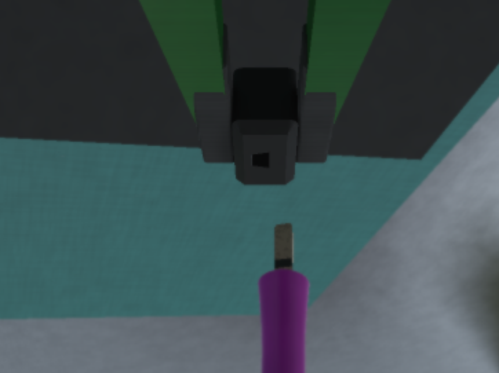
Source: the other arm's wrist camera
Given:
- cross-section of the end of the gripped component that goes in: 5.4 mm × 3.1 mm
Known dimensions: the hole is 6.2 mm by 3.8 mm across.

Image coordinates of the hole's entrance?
(260, 160)
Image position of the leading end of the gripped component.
(283, 228)
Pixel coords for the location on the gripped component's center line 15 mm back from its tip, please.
(283, 305)
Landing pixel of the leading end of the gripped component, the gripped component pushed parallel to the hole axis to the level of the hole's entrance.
(282, 105)
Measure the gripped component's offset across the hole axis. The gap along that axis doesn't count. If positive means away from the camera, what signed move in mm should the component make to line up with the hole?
+19.4 mm
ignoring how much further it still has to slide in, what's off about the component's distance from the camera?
it's too close
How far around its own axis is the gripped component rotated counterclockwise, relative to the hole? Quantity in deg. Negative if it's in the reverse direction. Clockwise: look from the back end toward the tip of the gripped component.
4
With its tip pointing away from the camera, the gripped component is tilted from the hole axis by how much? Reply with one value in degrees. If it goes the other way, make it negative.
0
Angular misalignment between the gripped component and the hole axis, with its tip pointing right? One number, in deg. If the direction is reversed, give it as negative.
1
